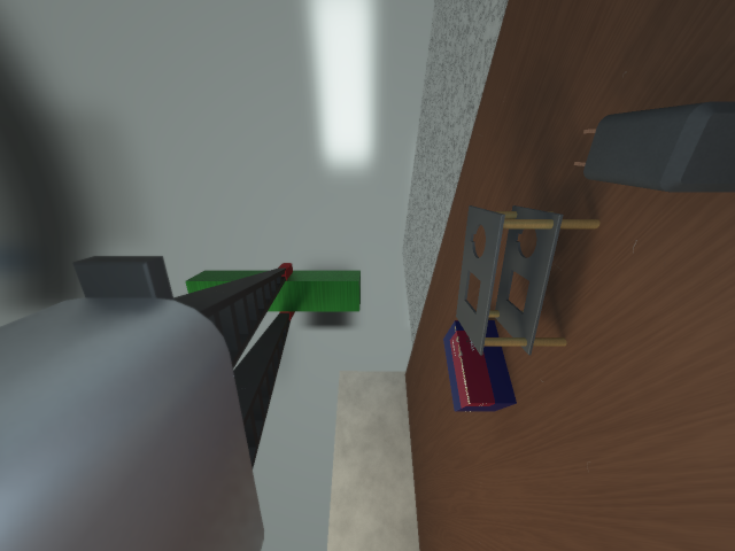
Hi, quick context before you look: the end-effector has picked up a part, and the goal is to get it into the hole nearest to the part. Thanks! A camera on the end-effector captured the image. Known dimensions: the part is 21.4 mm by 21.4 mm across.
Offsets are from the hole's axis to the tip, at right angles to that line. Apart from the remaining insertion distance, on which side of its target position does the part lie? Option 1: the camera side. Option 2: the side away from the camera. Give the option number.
2

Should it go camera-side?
Yes.
